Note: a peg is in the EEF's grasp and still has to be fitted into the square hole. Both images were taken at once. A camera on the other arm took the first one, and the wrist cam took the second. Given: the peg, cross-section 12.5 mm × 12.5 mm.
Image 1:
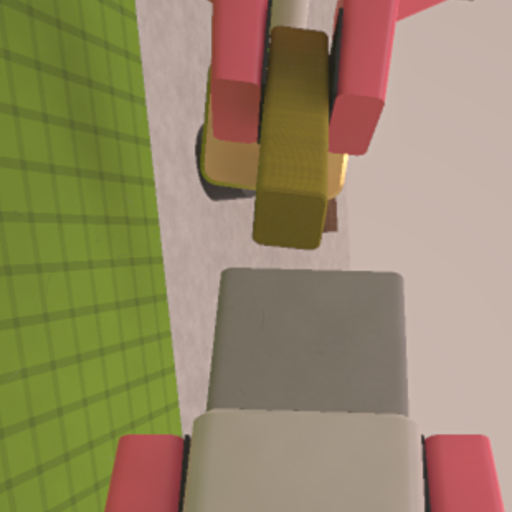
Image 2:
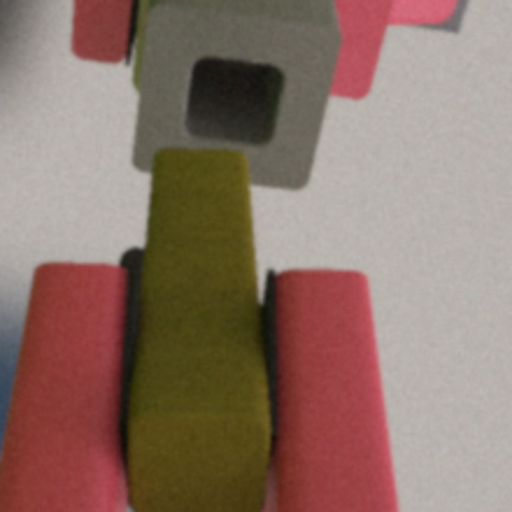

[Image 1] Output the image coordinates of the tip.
(288, 221)

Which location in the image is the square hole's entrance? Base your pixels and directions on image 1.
(310, 326)

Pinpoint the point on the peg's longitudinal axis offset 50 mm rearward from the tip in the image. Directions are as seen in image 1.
(296, 70)

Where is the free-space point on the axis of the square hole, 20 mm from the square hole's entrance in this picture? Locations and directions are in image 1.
(313, 236)

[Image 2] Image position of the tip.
(199, 190)

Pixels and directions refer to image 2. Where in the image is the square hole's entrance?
(232, 103)

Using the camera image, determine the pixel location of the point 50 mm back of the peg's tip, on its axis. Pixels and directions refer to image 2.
(198, 429)

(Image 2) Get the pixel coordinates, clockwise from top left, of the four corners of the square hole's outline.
(193, 55), (285, 67), (269, 147), (182, 136)

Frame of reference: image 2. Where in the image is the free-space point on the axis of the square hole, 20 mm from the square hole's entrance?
(234, 176)

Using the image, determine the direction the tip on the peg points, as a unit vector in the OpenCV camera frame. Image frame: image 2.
[0.00, -0.53, 0.85]

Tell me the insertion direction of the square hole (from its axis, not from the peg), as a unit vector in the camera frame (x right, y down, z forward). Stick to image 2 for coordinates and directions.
[0.01, -0.63, 0.78]

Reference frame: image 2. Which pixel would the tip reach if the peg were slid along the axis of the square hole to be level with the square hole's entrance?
(201, 111)

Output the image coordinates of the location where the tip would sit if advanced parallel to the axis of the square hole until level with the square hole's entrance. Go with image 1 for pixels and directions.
(283, 318)

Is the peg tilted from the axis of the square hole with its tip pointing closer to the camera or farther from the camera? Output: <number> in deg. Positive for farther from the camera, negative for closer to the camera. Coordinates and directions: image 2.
7

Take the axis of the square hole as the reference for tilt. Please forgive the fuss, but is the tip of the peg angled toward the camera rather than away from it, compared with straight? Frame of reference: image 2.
No

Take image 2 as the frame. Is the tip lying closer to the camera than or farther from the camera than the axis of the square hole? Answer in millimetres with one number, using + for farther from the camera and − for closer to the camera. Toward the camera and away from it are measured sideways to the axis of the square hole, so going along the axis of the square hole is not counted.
1.3

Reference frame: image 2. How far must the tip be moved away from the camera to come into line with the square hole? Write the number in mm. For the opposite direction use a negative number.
-1.3

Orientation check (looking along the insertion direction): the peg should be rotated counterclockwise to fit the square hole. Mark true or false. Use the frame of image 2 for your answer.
False
